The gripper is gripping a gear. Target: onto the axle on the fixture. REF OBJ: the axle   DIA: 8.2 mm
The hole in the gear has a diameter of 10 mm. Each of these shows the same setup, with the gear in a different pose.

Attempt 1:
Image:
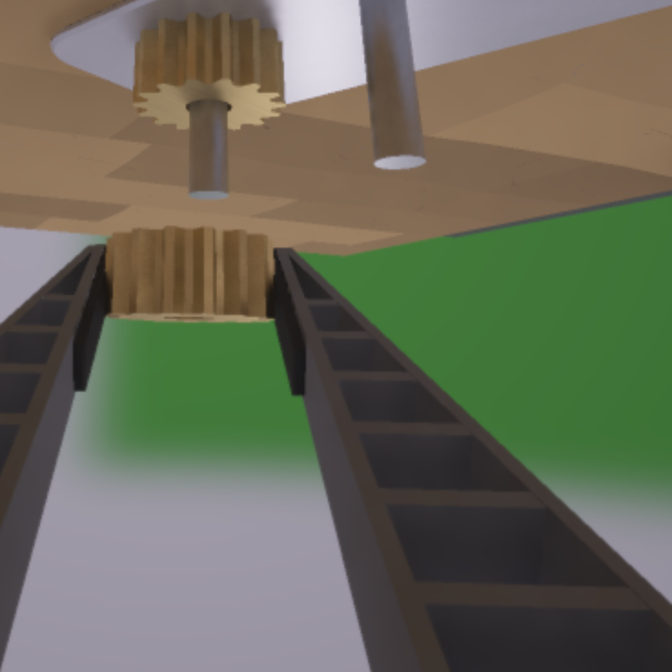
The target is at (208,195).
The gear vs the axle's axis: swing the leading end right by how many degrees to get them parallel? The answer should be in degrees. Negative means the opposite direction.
0
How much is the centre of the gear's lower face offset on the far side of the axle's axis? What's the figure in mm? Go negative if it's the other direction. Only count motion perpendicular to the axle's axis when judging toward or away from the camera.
-0.7
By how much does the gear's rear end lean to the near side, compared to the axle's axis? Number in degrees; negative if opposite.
0
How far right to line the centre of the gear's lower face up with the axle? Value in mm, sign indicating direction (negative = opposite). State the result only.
3.7
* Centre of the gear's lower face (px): (189,240)

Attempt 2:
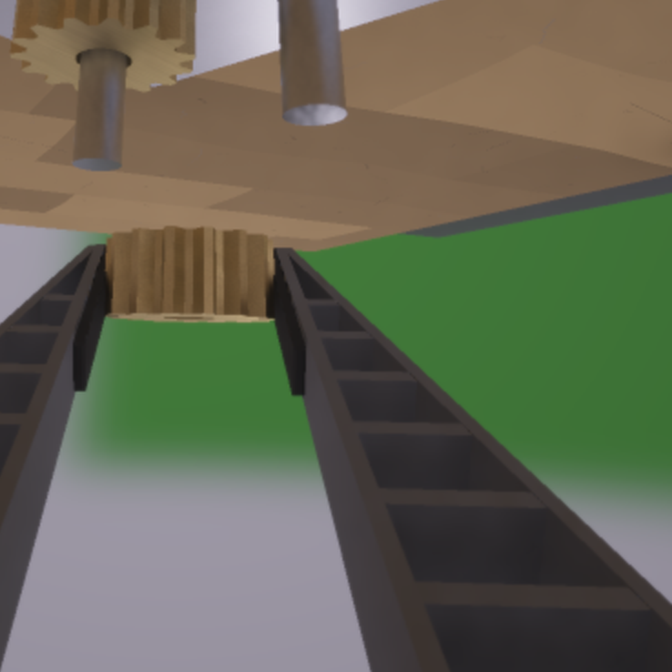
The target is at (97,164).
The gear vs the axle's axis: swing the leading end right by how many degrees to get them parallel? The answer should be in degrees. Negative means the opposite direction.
0
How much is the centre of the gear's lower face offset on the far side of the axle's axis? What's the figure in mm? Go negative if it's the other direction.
25.2
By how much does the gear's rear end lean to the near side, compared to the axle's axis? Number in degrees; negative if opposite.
0
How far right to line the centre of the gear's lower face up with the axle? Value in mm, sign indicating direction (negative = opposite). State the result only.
-17.2
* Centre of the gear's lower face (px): (189,240)

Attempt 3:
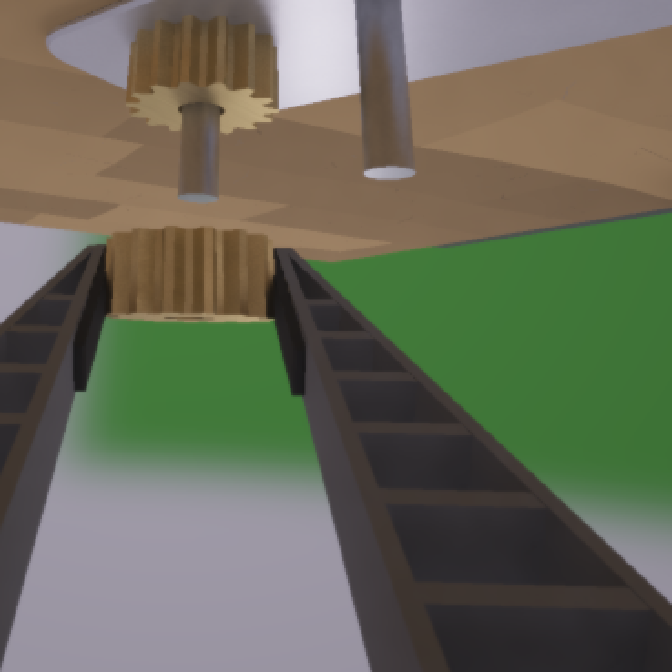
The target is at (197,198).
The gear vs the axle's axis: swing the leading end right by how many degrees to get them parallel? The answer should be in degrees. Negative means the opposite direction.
2
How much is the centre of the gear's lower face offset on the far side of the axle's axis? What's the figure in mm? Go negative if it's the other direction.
-0.8
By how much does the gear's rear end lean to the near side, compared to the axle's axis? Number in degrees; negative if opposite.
0
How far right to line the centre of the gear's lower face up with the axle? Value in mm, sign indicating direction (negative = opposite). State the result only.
1.3
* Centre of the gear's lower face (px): (189,240)

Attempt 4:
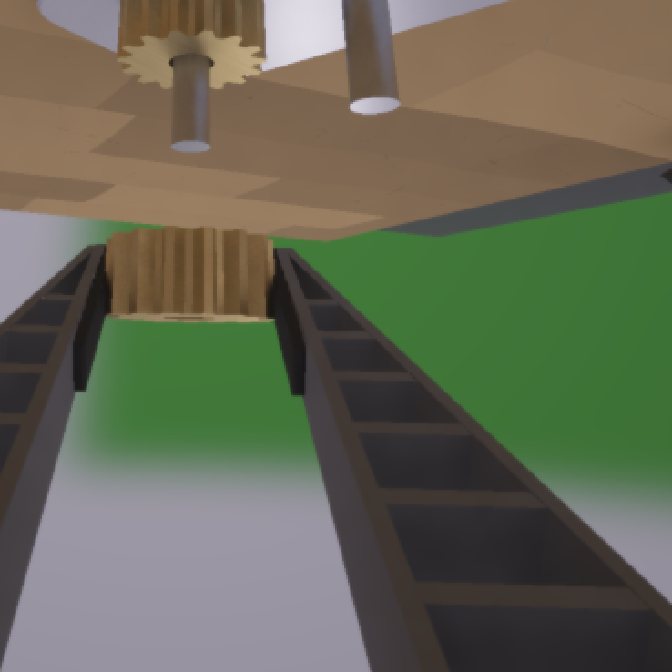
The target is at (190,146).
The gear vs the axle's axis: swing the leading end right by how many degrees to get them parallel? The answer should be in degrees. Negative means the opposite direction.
0
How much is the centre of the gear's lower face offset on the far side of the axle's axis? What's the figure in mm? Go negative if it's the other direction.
0.0
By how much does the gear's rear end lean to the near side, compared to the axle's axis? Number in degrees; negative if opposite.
0
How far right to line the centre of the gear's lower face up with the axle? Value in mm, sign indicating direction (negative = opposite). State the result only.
0.0
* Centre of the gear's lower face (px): (189,240)

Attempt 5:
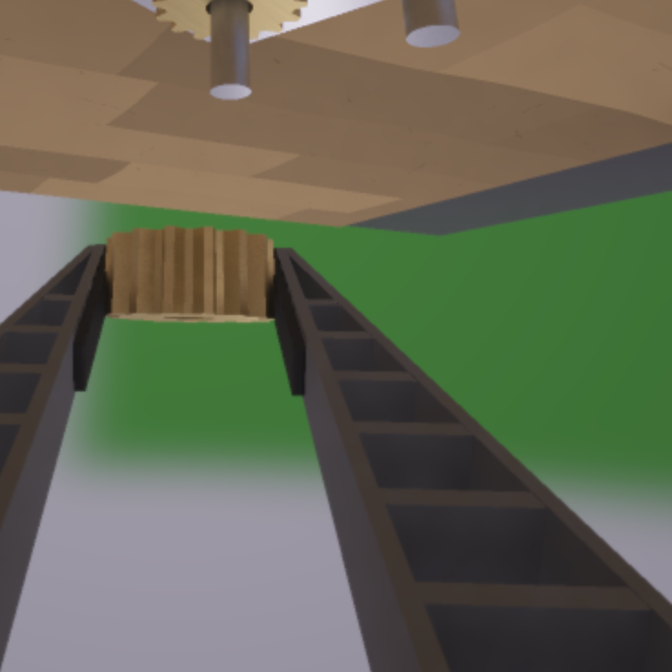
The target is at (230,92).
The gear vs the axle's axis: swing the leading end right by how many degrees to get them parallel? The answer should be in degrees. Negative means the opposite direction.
0
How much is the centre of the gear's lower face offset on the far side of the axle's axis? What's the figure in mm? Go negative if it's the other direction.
9.0
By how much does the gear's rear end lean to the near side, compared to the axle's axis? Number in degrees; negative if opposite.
0
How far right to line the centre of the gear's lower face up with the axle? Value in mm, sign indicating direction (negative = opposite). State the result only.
8.1
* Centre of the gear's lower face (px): (189,240)

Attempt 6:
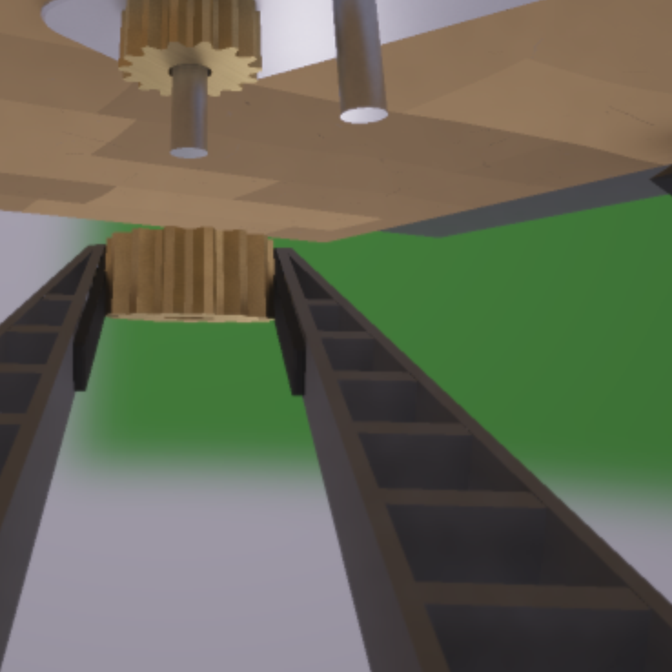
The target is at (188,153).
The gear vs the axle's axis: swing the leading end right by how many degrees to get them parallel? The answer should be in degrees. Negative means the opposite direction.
0
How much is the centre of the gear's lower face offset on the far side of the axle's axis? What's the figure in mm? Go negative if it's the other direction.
-5.9
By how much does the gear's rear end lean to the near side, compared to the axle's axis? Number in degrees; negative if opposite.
0
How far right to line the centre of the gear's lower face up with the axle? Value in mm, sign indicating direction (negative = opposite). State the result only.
-0.4
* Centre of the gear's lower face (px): (189,240)
